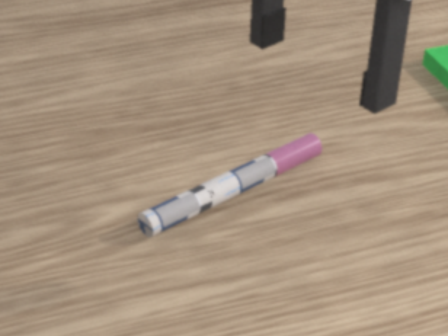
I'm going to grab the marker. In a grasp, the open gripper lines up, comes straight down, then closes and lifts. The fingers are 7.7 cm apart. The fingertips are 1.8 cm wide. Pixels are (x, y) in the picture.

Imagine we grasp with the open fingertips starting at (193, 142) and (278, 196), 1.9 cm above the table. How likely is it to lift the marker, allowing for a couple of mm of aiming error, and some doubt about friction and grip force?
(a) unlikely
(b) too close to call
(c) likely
a
